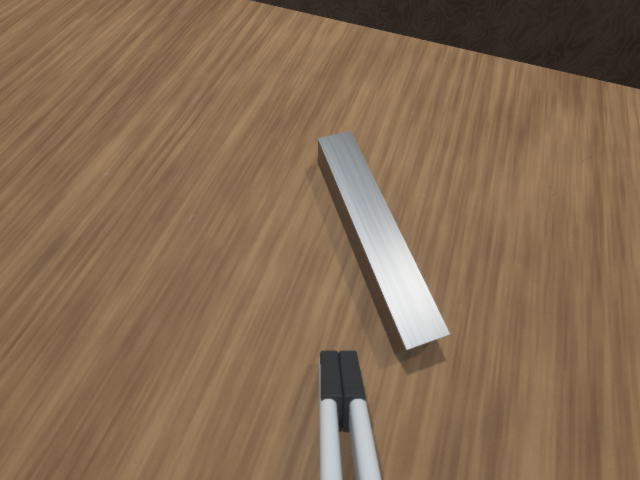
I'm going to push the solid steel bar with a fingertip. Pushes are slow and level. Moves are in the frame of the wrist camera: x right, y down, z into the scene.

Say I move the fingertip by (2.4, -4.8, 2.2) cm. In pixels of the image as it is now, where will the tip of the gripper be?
(379, 260)

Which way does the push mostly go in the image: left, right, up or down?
up

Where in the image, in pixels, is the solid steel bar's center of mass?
(370, 231)

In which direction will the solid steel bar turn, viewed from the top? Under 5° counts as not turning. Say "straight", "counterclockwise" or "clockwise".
counterclockwise
